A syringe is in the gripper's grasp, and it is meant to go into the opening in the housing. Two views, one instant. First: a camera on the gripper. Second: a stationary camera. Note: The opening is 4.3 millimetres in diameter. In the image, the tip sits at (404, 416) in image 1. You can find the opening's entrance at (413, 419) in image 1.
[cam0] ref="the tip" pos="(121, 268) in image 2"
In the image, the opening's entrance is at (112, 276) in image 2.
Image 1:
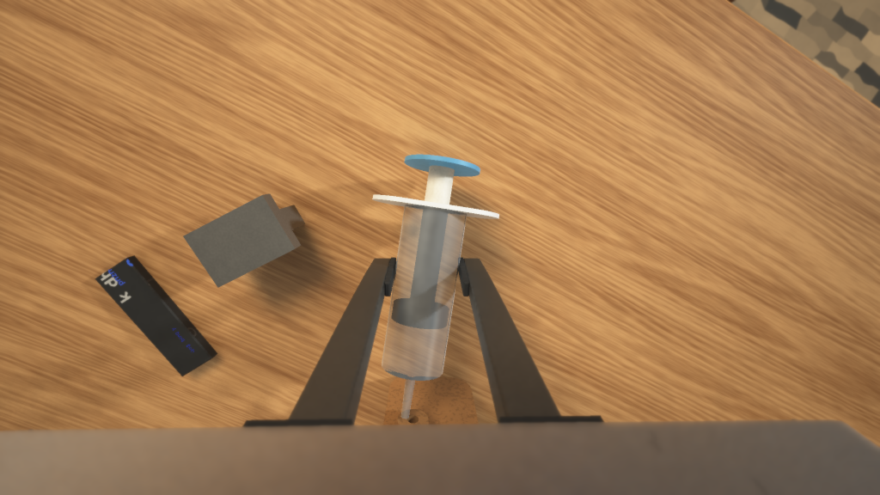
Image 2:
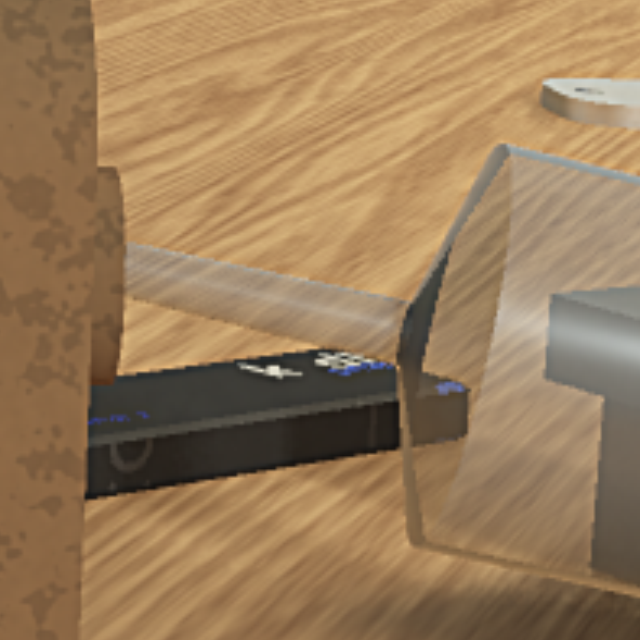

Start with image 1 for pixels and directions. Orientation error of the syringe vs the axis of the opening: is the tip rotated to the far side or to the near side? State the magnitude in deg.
10° to the near side
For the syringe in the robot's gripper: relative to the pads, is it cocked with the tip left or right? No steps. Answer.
Left
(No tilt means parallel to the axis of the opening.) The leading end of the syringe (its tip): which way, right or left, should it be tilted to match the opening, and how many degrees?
Right, 5°
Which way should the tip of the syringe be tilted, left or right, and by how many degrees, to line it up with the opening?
Right, 5 degrees
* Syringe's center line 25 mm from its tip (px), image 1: (414, 351)
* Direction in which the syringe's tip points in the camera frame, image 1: [-0.15, 0.99, 0.04]
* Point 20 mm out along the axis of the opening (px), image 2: (474, 290)
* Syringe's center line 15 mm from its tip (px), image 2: (387, 330)
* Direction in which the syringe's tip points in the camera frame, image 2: [-0.95, -0.19, -0.23]
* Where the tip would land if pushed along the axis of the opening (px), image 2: (105, 268)
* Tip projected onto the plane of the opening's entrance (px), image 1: (404, 418)
